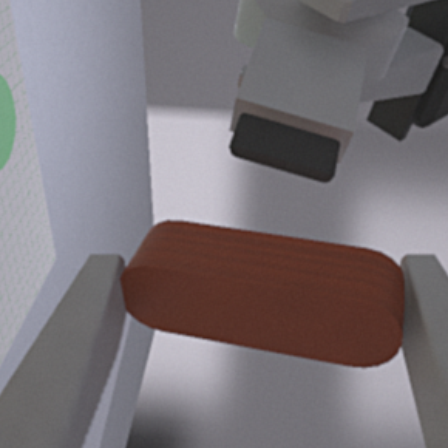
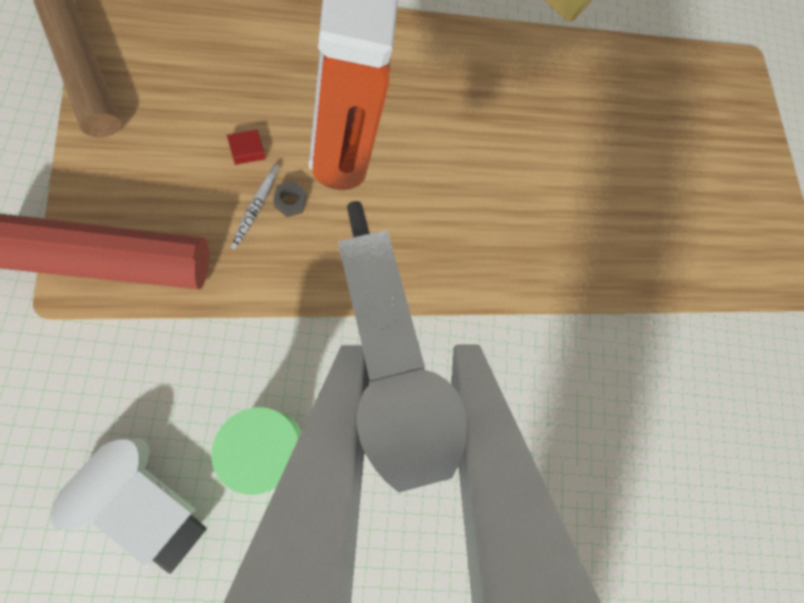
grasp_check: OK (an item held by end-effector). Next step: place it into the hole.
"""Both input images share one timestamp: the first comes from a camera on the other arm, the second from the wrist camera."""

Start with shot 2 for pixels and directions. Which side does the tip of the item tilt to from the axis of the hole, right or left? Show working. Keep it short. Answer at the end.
Tip at (358, 226)
50 mm back along its center line: (401, 398)
If it were straight, that would be at (348, 402)
The difference has a component of 53.1 px right
At about 4.14 px/mm, that's 53.1 / 4.14 = 12.8 mm
Its back end leans asin(12.8 / 50) = 15° that way, so its tip points left
Answer: left

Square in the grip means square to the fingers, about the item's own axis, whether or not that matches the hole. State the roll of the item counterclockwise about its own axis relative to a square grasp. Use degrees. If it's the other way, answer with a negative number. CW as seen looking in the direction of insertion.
-1

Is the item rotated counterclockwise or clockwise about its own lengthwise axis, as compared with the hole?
counterclockwise

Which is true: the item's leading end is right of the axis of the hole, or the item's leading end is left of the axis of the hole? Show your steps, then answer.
Tip at (358, 226), hole at (351, 142)
Gap along the axis ≈ 29.6 mm
Pushed straight in, it lands at (362, 147)
Its miss has a component of 11.6 px right
Scale that way ≈ 3.27 px/mm
Offset = 11.6 / 3.27 = 3.5 mm
Answer: right

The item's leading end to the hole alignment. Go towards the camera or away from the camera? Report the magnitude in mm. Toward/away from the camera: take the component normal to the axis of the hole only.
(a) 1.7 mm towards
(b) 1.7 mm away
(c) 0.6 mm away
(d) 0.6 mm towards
a
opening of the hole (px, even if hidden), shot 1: (257, 253)
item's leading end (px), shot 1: (280, 165)
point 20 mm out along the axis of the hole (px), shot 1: (277, 200)
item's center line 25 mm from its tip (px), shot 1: (298, 98)
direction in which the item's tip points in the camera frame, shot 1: [-0.21, 0.76, -0.61]
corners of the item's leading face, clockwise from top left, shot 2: (345, 203), (361, 199), (368, 246), (355, 249)
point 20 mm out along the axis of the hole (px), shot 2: (347, 194)
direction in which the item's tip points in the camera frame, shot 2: [-0.25, -0.90, 0.36]
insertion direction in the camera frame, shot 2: [0.00, -0.90, 0.44]
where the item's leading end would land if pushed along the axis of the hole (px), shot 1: (251, 239)
